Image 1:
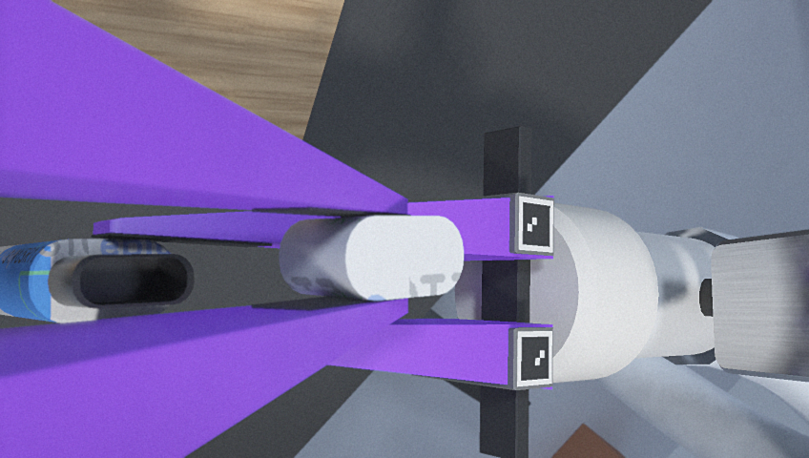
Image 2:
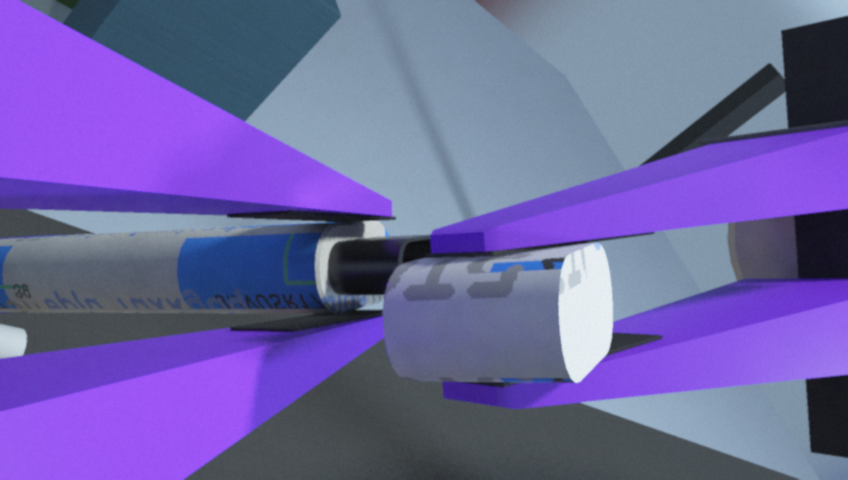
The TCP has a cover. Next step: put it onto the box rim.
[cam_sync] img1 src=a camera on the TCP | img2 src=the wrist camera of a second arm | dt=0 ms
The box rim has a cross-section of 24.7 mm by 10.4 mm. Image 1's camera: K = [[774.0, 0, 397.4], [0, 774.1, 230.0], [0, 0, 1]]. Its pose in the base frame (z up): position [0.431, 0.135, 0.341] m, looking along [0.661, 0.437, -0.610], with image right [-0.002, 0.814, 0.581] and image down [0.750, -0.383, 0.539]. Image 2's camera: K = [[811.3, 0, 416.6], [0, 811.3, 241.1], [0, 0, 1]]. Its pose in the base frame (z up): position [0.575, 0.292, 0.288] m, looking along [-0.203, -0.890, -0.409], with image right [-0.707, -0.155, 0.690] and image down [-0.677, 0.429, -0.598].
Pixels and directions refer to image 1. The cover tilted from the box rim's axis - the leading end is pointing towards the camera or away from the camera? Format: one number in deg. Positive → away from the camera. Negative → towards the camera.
0
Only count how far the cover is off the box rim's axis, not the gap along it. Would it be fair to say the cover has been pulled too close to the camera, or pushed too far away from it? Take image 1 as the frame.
pushed
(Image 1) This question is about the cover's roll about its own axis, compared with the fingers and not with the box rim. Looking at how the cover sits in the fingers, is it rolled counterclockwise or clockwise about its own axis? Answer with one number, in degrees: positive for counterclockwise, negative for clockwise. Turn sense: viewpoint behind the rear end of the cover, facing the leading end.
1
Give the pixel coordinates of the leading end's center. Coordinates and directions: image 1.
[338, 255]
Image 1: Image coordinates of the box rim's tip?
[136, 280]
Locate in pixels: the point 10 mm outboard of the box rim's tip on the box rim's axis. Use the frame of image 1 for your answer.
[157, 280]
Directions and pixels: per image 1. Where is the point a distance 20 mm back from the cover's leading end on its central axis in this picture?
[399, 256]
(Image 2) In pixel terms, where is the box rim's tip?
[426, 263]
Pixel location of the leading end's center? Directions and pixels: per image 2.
[430, 312]
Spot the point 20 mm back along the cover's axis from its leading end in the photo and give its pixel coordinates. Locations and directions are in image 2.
[569, 308]
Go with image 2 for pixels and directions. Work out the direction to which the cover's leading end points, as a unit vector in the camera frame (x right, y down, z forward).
[-0.91, 0.06, 0.42]
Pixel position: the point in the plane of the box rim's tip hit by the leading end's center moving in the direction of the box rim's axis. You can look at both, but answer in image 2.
[327, 312]
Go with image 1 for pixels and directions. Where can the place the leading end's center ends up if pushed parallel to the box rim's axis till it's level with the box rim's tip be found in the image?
[295, 256]
